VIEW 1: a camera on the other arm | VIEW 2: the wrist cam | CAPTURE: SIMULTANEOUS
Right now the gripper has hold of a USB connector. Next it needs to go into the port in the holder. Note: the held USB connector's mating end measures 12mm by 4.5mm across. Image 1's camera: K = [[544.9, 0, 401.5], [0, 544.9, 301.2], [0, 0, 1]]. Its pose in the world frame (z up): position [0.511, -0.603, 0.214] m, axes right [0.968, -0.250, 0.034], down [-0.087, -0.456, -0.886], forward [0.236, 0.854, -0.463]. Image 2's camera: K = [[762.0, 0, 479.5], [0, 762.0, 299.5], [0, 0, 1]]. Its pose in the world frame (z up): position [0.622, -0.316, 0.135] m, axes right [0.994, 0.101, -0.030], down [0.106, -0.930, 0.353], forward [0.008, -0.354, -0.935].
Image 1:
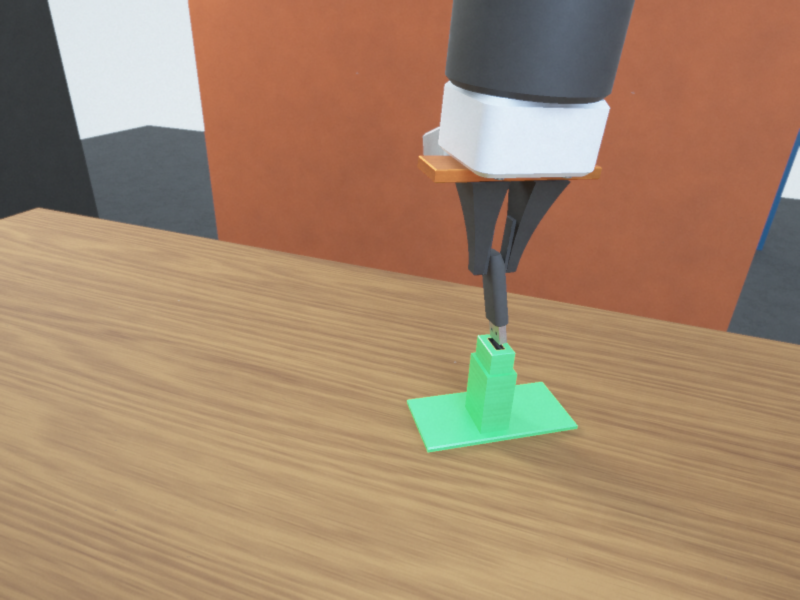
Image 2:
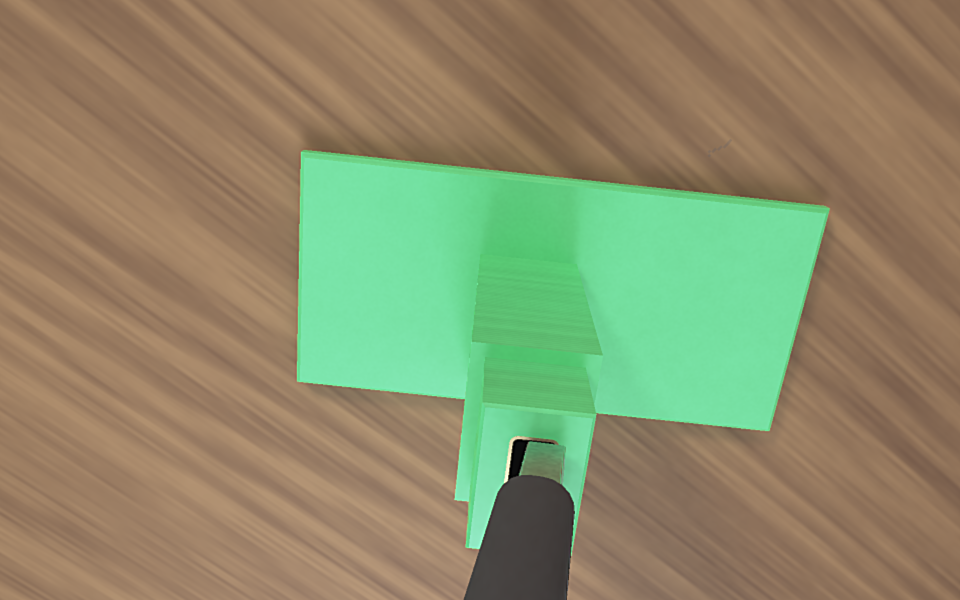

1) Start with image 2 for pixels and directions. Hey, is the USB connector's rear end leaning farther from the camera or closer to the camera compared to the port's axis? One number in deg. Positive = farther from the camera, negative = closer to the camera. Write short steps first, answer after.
Tip at [543, 488]
10 mm back along its center line: [534, 534]
If it were straight, that would be at [548, 542]
The difference has a component of 8.1 px closer to the camera
At about 7.71 px/mm, that's 8.1 / 7.71 = 1.1 mm
Its rear end leans asin(1.1 / 10) = 6° that way, so its tip points farther from the camera
Final answer: -6
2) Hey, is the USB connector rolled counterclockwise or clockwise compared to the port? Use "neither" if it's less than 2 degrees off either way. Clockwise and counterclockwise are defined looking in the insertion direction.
Counterclockwise
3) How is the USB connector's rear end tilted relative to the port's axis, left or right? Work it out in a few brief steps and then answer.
Tip at [543, 488]
10 mm back along its center line: [534, 534]
If it were straight, that would be at [548, 542]
The difference has a component of 13.2 px left
At about 9.35 px/mm, that's 13.2 / 9.35 = 1.4 mm
Its rear end leans asin(1.4 / 10) = 8° that way, so its tip points right
Final answer: Left
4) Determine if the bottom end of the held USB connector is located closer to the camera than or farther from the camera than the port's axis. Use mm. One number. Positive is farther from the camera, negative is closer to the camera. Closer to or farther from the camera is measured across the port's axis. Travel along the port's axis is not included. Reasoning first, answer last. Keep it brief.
Image 2: tip at [543, 488], port at [528, 485]
Image 1: tip at [498, 339], port at [496, 343]
Let g be the gap along the axis, d the offset away from image 2's camera, and s the offset to the right in image 2
s ≈ 1.8 mm
In image 2 it looks 0.4 mm out along the axis: 0.56 g + 0.83 d - 0.01 s = 0.4
In image 1 it looks 2.5 mm out along the axis: 0.86 g - 0.41 d + 0.32 s = 2.5
Solving: g = 1.9 mm, d = -0.8 mm
Final answer: -0.8
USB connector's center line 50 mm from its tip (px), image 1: [492, 255]
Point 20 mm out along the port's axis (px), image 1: [500, 311]
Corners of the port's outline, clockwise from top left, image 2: [513, 438], [556, 442], [543, 530], [501, 526]
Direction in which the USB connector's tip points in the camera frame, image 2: [0.18, -0.26, 0.95]
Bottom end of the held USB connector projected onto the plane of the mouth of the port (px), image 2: [542, 479]
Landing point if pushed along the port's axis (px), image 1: [498, 342]
